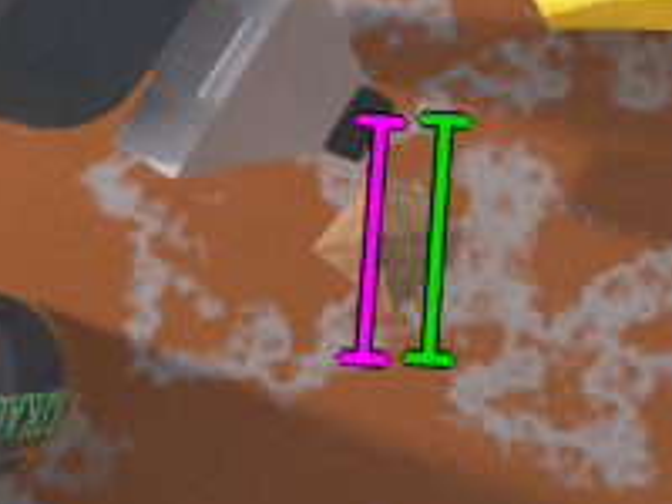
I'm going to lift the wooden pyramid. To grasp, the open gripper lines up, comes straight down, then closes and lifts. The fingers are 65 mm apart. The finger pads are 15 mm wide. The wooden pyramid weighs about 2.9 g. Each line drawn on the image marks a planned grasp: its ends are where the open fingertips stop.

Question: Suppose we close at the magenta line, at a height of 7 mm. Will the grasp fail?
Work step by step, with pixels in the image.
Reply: Open fingertips: (362, 358) and (381, 121)
Way in: clear.
The fingers overlap it by 7 mm from their tips.
They meet a corner or a slope.
That's too steep for friction to hold.
Answer: Yes.
